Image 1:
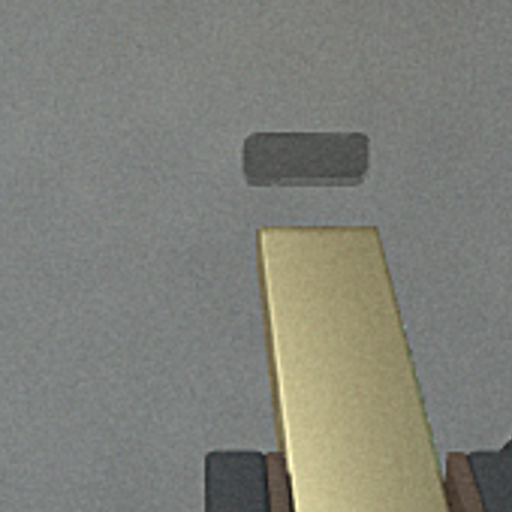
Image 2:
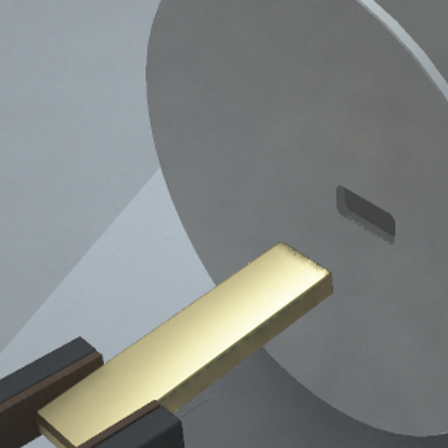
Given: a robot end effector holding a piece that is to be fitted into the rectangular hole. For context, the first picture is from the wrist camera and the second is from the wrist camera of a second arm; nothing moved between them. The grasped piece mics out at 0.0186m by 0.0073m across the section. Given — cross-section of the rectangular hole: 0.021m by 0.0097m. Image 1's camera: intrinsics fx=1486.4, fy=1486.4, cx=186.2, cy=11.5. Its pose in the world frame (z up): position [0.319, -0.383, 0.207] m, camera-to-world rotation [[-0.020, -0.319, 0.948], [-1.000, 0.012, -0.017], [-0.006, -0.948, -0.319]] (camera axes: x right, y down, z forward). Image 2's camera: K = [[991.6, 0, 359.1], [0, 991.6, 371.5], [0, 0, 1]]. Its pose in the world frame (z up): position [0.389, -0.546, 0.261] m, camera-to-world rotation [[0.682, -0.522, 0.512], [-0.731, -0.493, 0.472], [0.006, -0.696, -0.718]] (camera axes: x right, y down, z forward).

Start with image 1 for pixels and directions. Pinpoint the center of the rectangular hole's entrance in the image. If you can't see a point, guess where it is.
(306, 159)
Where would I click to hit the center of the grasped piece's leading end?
(316, 242)
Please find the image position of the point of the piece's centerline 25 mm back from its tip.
(333, 337)
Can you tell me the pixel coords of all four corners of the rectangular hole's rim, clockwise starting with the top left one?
(243, 133), (371, 132), (369, 186), (242, 186)
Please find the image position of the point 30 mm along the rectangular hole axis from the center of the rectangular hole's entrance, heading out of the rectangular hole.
(322, 244)
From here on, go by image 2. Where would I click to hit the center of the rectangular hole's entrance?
(365, 214)
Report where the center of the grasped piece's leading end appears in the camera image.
(309, 265)
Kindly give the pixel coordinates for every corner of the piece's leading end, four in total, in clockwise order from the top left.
(285, 243), (332, 272), (333, 287), (287, 258)
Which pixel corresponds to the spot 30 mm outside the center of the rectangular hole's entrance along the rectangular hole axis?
(279, 268)
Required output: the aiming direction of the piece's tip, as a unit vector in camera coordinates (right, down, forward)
[0.68, -0.56, 0.47]
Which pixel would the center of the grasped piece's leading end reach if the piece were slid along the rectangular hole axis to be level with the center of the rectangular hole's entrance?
(365, 229)
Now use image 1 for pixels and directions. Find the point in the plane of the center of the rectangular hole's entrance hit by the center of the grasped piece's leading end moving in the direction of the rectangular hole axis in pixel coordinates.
(306, 186)
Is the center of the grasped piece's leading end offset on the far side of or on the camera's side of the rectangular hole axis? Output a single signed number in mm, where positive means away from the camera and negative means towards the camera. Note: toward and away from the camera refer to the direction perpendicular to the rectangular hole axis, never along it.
4.7
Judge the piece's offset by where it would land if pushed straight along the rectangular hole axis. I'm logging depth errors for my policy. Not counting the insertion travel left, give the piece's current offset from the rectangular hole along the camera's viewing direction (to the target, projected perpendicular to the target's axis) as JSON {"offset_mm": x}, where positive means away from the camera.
{"offset_mm": 4.7}
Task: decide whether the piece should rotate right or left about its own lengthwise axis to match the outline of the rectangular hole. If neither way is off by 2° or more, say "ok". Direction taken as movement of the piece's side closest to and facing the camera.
ok
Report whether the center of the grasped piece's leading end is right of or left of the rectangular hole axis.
Left
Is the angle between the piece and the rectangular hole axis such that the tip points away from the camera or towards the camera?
Towards
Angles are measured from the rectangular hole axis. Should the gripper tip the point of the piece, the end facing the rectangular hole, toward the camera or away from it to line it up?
Away from it
